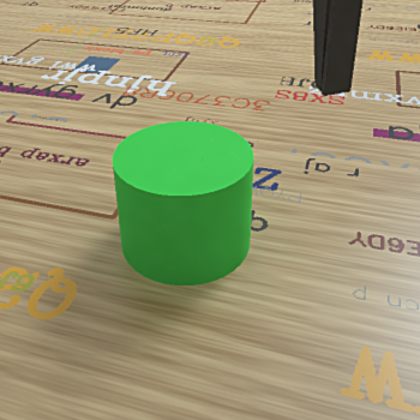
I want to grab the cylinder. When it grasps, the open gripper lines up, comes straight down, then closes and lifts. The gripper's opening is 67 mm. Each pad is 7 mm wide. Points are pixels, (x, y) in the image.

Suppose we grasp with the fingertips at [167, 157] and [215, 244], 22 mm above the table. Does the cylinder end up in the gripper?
Yes.
